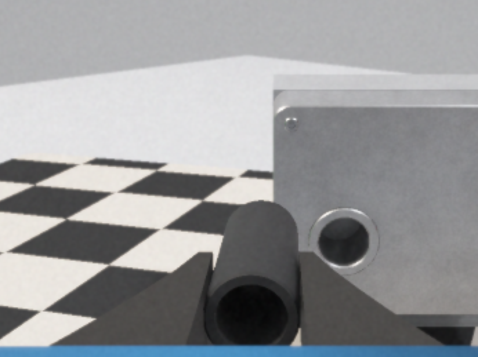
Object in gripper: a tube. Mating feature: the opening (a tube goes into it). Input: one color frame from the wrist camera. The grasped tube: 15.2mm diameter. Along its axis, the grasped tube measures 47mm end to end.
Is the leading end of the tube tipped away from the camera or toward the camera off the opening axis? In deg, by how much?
away, 3°
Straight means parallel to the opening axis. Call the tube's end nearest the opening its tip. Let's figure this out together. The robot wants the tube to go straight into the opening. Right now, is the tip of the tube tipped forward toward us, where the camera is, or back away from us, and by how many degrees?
Back away from us, 3 degrees.
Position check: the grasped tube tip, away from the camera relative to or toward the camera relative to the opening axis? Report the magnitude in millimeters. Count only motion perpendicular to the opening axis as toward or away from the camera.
toward, 31 mm
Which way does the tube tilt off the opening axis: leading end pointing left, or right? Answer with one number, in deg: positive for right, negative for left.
0
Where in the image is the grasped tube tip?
[261, 235]
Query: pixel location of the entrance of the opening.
[344, 242]
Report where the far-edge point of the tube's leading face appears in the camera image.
[266, 270]
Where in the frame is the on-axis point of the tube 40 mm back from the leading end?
[253, 302]
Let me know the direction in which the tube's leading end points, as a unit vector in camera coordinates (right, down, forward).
[0.01, -0.33, 0.94]
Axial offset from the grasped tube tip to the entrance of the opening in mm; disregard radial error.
77 mm
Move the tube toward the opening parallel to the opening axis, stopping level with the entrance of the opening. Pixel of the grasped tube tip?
[266, 151]
